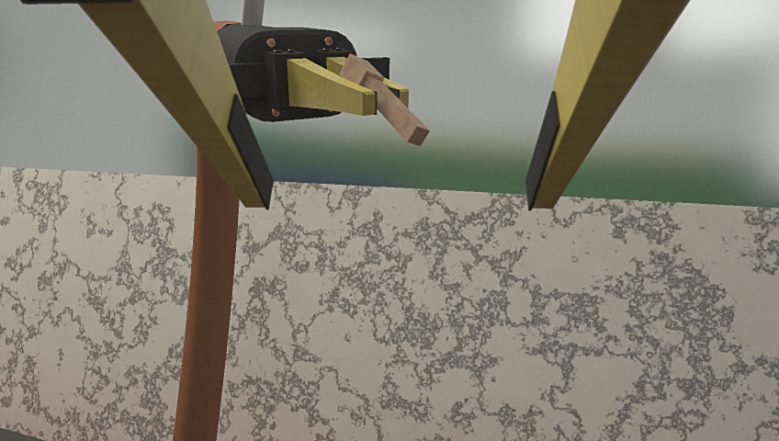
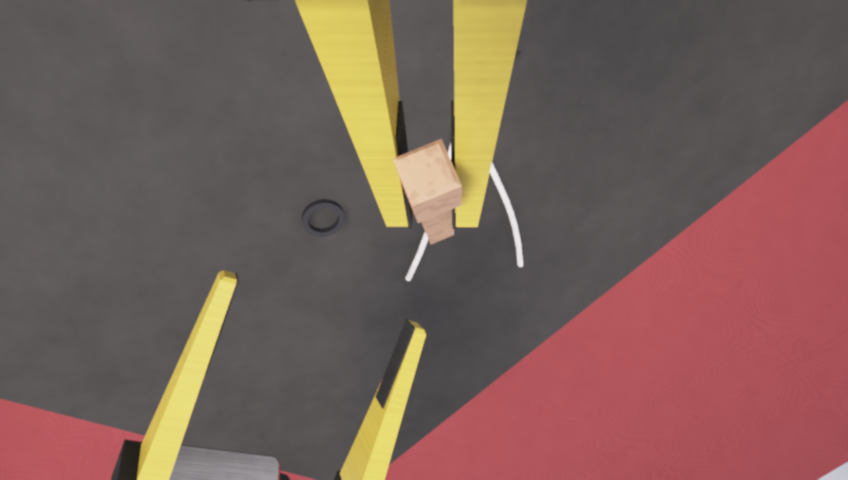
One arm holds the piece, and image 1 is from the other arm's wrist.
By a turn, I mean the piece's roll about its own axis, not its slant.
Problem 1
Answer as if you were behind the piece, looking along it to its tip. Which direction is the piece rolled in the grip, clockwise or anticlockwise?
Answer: anticlockwise
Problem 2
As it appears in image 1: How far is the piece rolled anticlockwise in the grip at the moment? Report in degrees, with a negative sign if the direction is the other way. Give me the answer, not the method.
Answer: -23.0
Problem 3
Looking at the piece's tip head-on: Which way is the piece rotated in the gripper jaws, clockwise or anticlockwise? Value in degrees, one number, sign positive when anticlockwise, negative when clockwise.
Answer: -23.0
